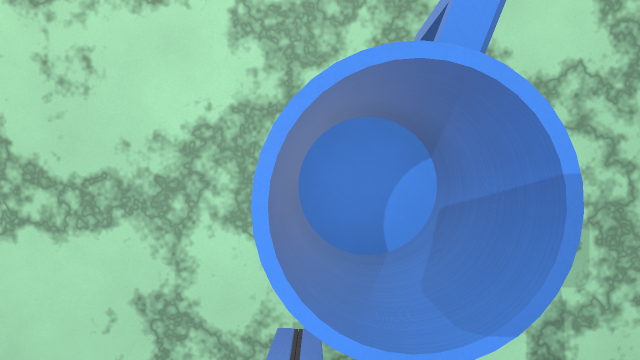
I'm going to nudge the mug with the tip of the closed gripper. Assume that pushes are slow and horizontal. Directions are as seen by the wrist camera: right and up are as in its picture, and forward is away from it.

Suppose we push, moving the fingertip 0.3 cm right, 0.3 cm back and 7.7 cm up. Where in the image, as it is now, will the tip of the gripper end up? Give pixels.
[306, 171]

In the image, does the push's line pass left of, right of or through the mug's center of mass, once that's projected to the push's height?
Left of it

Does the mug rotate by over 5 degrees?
Yes.

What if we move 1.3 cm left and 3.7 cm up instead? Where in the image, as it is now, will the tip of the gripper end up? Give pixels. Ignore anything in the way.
[268, 265]
